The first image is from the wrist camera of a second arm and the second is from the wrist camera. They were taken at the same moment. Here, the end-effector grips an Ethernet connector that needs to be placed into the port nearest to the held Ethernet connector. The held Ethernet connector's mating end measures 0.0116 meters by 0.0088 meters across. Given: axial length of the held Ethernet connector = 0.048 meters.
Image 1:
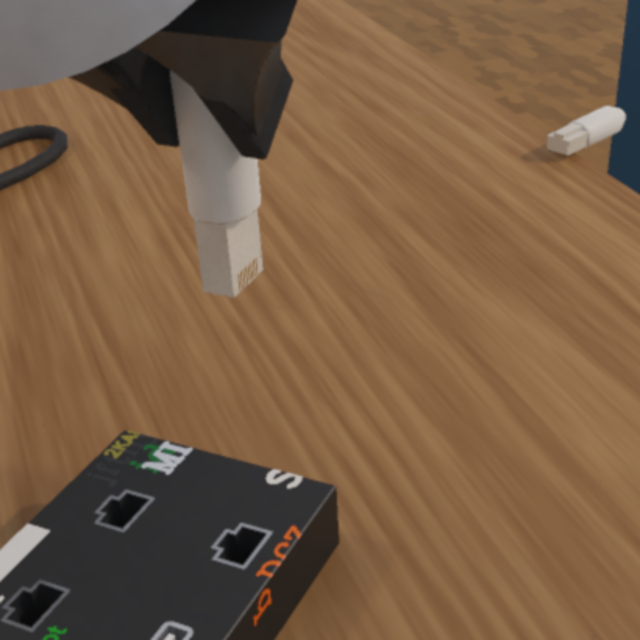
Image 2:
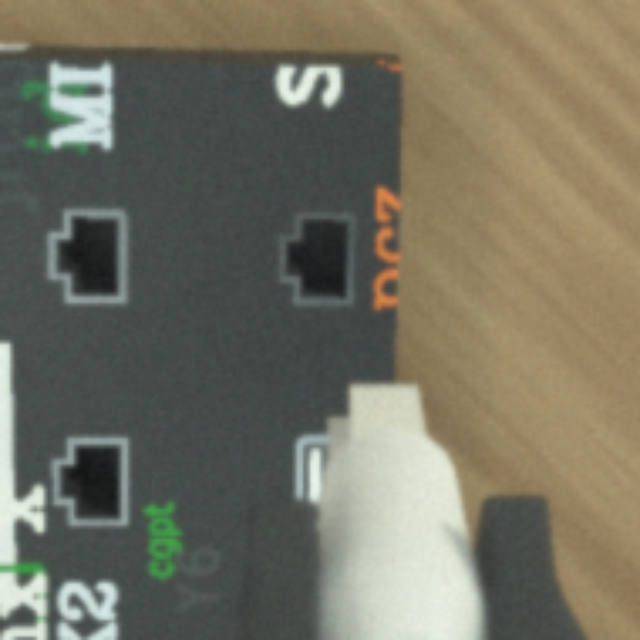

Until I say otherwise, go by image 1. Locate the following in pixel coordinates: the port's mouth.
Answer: (242, 545)

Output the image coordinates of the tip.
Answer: (233, 281)

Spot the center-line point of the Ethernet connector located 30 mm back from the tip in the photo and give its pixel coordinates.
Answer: (216, 128)

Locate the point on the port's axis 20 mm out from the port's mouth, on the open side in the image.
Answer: (234, 479)

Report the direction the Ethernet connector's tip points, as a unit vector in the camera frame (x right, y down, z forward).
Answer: [0.03, 0.80, 0.60]

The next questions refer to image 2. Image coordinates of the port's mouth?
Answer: (324, 259)

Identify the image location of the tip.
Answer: (383, 440)

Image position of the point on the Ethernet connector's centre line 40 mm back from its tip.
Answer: (400, 635)

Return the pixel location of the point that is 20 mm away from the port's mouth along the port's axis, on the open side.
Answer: (323, 294)

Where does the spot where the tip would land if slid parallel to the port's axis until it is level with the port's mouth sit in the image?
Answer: (367, 267)

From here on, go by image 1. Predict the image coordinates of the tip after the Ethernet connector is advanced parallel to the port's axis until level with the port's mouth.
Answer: (264, 555)

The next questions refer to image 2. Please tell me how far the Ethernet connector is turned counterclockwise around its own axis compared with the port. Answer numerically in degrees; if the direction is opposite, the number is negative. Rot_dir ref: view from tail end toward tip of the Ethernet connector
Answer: 1

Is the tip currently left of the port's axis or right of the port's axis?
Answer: right

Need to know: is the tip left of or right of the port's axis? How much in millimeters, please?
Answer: right, 6.4 mm

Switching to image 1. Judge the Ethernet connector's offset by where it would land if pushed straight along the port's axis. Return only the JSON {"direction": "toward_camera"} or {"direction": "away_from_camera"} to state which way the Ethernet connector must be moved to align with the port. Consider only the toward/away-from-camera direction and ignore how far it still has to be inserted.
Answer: {"direction": "away_from_camera"}
